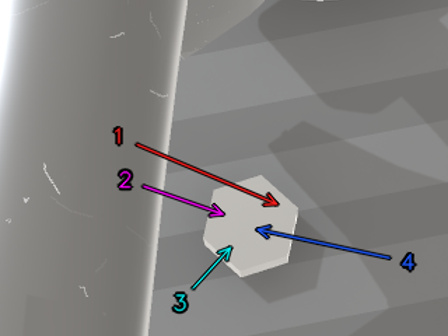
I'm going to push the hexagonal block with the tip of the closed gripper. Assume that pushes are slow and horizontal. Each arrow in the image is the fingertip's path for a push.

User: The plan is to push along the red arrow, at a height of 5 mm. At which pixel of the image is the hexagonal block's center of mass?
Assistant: (250, 226)

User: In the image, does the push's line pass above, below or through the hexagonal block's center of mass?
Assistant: Above it

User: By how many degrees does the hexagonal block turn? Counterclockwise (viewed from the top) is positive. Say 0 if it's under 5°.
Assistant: -35
